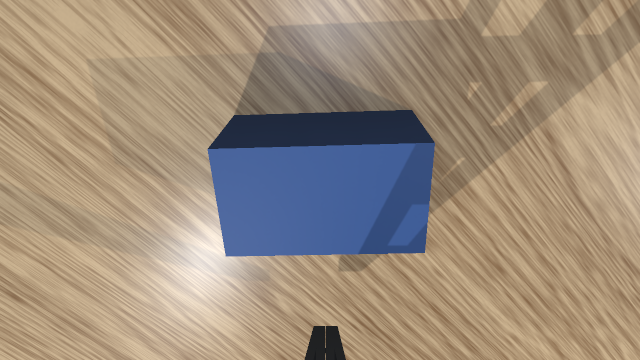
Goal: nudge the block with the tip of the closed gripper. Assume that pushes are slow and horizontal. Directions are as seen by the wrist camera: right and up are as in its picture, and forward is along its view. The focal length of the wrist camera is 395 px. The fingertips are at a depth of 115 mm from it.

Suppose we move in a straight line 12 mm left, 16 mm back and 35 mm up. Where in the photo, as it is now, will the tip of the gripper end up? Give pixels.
(278, 215)

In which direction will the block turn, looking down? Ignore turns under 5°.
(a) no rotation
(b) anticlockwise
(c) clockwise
c
